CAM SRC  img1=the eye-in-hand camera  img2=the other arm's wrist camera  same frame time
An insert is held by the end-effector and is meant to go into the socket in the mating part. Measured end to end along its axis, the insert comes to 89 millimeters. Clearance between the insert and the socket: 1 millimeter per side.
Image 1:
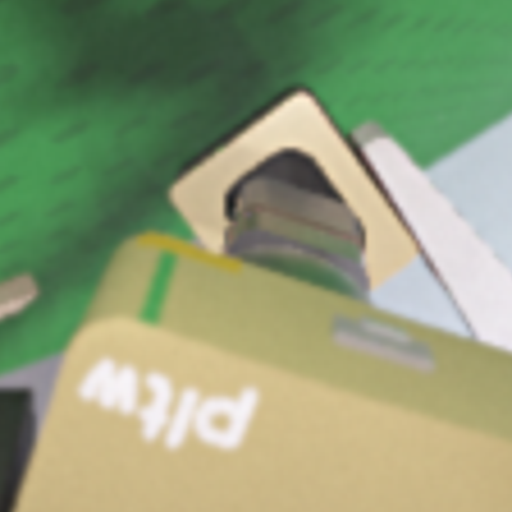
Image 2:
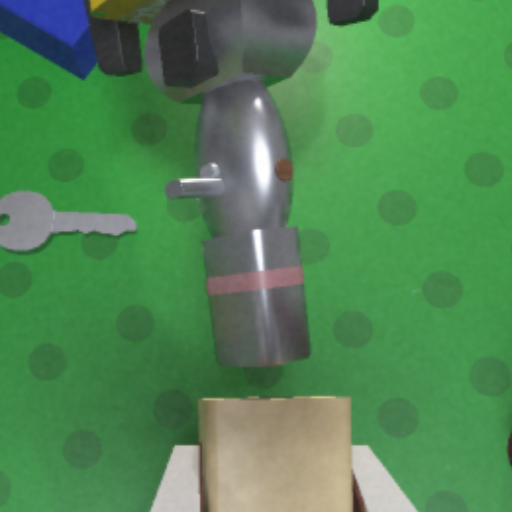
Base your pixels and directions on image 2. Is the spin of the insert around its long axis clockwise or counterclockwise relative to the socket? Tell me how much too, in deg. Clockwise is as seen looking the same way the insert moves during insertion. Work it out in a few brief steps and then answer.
Across its tip, its midline runs from [239, 366] to [285, 356]
Matched to the socket, that would run from [232, 365] to [294, 357]
So it's rolled about 34° counterclockwise
Answer: 34 degrees counterclockwise
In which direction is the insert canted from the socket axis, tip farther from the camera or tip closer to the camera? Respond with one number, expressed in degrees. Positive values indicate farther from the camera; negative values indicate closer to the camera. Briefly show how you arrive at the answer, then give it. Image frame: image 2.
If it were straight, the insert would be seen about 92° from end-on
It's seen about 84° from end-on
Its rear end leans 92 - 84 = 8° closer to the camera, so its tip points farther from the camera
Answer: 8
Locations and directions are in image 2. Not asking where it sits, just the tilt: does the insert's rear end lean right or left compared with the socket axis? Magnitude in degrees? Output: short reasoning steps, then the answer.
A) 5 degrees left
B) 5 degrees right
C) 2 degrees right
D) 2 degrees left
Tip at [263, 361]
50 mm back along its center line: [234, 107]
If it were straight, that would be at [258, 116]
The difference has a component of 22.8 px left
At about 5.03 px/mm, that's 22.8 / 5.03 = 4.5 mm
Its rear end leans asin(4.5 / 50) = 5° that way, so its tip points right
Answer: A
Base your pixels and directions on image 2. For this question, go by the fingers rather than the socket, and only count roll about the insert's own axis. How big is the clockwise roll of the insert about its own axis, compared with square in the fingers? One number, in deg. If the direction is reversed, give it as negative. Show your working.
Across its tip, its midline runs from [239, 366] to [285, 356]
Square in the fingers, that would run from [247, 366] to [277, 356]
So it's rolled about 19° clockwise
Answer: 19
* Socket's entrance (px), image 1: [295, 223]
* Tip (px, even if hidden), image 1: [290, 230]
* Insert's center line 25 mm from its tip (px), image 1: [291, 291]
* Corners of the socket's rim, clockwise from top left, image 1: [217, 199], [296, 141], [372, 246], [293, 303]
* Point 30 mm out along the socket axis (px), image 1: [299, 254]
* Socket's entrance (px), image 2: [267, 398]
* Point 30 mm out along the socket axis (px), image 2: [264, 250]
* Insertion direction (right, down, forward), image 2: [0.02, 1.00, 0.00]
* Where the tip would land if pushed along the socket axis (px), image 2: [264, 398]
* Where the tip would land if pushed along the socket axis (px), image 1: [290, 223]
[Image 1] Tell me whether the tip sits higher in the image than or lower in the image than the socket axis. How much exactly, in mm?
0.0 mm
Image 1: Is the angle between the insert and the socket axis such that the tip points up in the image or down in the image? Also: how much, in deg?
10 degrees up
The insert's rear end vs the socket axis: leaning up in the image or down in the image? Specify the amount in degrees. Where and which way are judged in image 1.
10 degrees down
